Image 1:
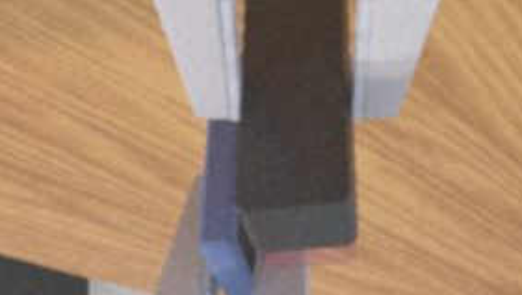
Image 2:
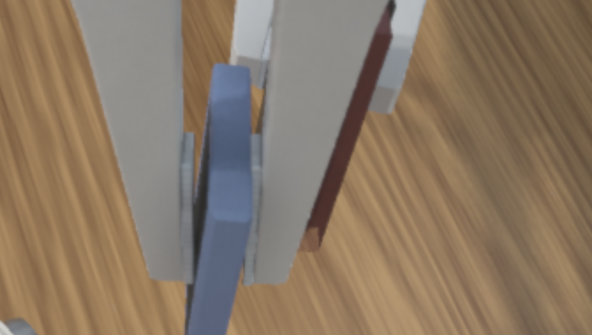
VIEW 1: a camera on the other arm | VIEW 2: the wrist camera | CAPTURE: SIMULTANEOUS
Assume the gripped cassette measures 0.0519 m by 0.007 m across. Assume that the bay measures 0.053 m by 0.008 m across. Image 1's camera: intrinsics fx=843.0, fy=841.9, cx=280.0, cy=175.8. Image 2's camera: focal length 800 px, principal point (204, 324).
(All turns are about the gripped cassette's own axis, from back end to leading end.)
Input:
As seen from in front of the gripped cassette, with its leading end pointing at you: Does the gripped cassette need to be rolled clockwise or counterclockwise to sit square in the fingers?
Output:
clockwise

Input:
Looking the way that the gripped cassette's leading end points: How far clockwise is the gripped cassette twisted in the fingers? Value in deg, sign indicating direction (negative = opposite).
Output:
6

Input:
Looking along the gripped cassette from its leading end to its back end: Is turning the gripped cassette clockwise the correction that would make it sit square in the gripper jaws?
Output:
yes

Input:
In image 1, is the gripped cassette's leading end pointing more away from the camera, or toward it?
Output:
toward

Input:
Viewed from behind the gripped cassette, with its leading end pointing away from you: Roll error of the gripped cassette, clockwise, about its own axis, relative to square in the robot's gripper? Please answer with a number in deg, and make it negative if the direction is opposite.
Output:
6
